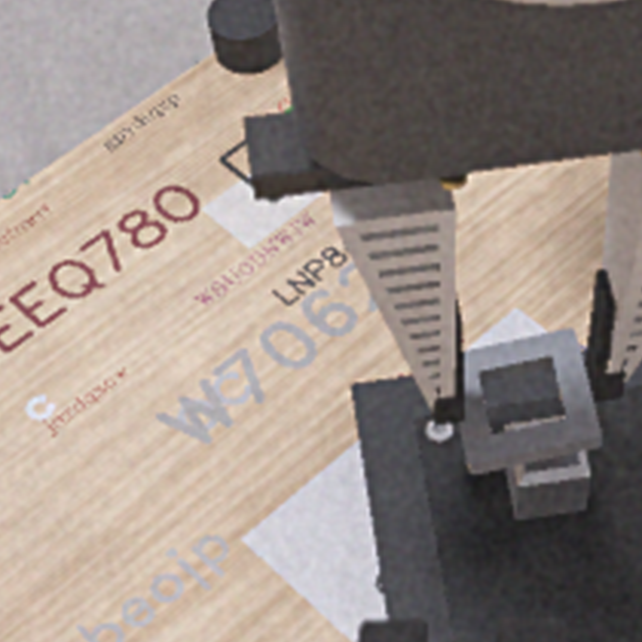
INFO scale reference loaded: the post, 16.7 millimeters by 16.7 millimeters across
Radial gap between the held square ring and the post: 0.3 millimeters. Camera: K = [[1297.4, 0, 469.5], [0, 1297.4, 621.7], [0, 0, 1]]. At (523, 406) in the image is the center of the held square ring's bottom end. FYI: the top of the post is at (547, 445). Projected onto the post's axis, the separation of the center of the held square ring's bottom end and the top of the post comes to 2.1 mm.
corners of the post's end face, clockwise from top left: (515, 426), (569, 418), (581, 465), (525, 473)
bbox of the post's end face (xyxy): [515, 418, 581, 473]
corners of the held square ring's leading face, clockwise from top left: (448, 367), (575, 339), (602, 447), (470, 476)
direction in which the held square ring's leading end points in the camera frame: [0.13, 0.40, 0.91]
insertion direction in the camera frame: [0.01, 0.42, 0.91]
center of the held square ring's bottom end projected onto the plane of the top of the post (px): (523, 411)
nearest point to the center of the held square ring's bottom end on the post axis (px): (548, 440)
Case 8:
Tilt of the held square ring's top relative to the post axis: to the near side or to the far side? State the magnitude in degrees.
1.4° to the near side
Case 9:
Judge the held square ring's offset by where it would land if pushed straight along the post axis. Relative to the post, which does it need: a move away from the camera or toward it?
toward
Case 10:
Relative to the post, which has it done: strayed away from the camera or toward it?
away
